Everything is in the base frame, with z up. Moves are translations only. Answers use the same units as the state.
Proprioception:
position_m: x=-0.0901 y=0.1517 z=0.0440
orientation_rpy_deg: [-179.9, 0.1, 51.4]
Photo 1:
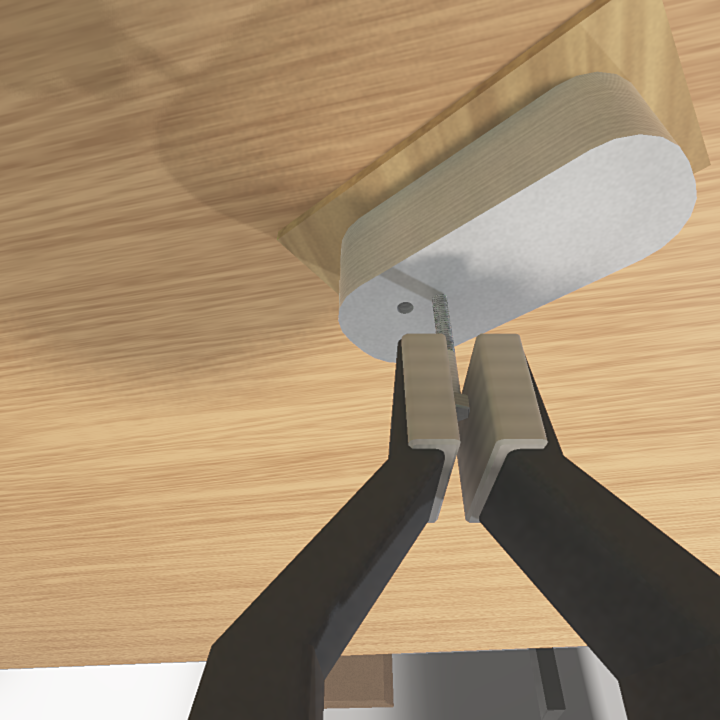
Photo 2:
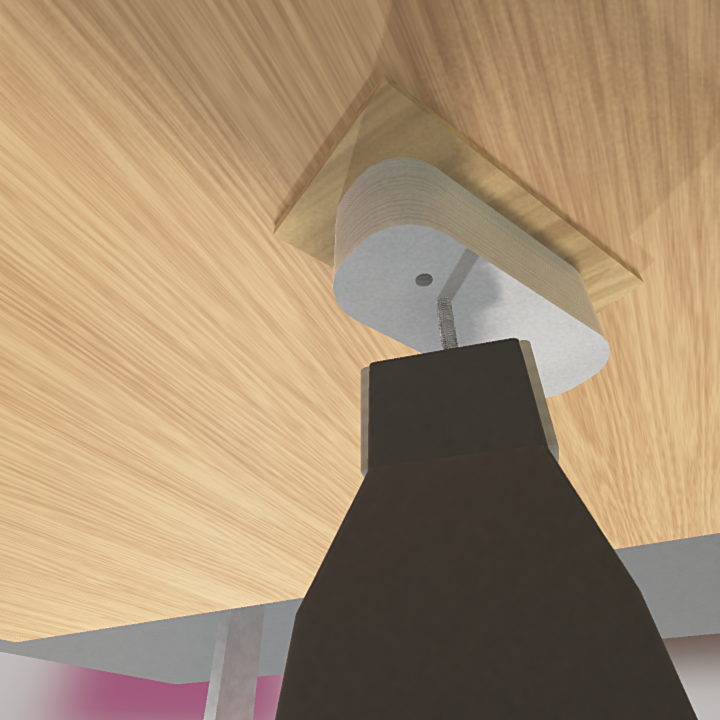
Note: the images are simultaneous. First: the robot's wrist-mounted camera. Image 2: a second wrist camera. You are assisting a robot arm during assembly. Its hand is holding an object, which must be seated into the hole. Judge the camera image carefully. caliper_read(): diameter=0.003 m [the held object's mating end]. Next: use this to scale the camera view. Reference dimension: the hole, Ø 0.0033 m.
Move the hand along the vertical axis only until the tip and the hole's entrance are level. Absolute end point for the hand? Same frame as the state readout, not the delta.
x=-0.0901 y=0.1517 z=0.0438
